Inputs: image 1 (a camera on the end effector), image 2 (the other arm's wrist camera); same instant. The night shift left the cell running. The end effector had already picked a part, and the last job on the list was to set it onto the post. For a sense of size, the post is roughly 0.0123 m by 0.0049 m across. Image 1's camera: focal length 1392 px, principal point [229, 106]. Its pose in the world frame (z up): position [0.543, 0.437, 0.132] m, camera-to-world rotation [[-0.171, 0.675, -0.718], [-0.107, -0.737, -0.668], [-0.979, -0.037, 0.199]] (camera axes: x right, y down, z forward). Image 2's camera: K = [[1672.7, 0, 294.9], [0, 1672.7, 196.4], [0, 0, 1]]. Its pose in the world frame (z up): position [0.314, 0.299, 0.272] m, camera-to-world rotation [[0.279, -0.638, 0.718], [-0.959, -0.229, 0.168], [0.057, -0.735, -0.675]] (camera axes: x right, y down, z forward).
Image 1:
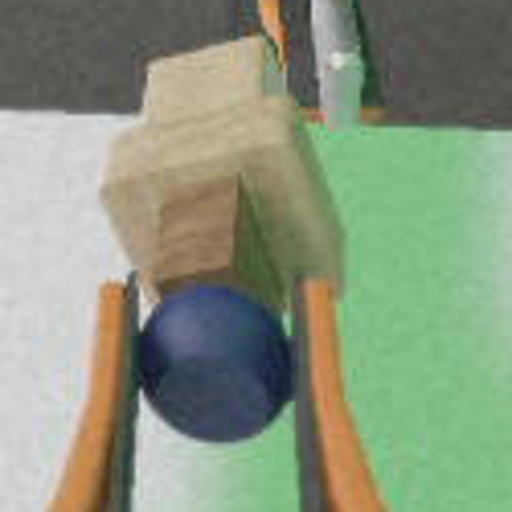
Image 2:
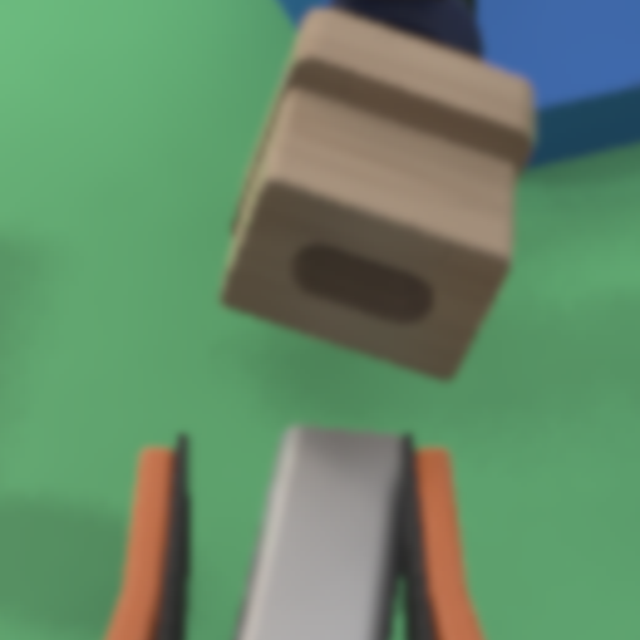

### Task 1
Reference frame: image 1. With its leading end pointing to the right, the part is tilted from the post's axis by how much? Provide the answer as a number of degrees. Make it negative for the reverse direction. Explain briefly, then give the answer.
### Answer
Leading end at [235, 120]
30 mm back along its center line: [222, 275]
If it were straight, that would be at [239, 278]
The difference has a component of 16.3 px to the left
At about 9.06 px/mm, that's 16.3 / 9.06 = 1.8 mm
Its rear end leans asin(1.8 / 30) = 3° that way, so its leading end points to the right
Final answer: 3

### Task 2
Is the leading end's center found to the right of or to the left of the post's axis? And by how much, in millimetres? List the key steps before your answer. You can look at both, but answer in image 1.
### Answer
Leading end at [235, 120], post at [343, 97]
Gap along the axis ≈ 4.5 mm
Pushed straight on, it lands at [234, 100]
Its miss has a component of 108.6 px to the left
Scale that way ≈ 7.67 px/mm
Offset = 108.6 / 7.67 = 14.2 mm
Final answer: 14.2 mm left

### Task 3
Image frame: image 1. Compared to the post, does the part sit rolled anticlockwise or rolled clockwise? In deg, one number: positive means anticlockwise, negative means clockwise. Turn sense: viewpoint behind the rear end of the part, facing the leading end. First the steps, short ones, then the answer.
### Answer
Across its leading end, its midline runs from [178, 133] to [293, 106]
Matched to the post, that would run from [174, 118] to [295, 121]
So it's rolled about 18° anticlockwise
Final answer: 18

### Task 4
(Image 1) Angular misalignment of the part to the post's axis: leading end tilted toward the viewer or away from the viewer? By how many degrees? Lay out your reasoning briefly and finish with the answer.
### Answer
Leading end at [235, 120]
30 mm back along its center line: [222, 275]
If it were straight, that would be at [239, 278]
The difference has a component of 3.3 px toward the viewer
At about 6.81 px/mm, that's 3.3 / 6.81 = 0.5 mm
Its rear end leans asin(0.5 / 30) = 1° that way, so its leading end points away from the viewer
Final answer: 1 degree away

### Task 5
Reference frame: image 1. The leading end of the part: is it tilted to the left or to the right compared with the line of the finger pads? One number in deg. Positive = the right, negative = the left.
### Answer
4

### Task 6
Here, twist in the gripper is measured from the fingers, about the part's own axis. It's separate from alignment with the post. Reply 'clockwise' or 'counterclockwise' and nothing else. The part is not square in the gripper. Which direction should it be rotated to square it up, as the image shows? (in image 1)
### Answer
clockwise

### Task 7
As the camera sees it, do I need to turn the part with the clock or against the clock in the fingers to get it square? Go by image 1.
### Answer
with
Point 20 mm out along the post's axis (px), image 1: [356, 192]
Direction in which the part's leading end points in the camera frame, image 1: [0.05, -0.56, 0.82]
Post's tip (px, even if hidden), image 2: [348, 442]
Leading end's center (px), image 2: [361, 284]
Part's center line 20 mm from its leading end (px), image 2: [381, 162]
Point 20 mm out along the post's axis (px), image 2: [371, 317]
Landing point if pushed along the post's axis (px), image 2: [356, 313]
